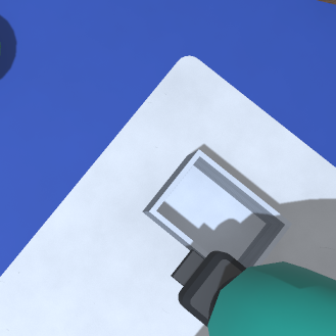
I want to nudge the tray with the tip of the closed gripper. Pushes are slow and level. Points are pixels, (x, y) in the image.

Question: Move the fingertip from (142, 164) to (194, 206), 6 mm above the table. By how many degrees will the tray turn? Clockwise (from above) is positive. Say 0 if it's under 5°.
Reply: 0
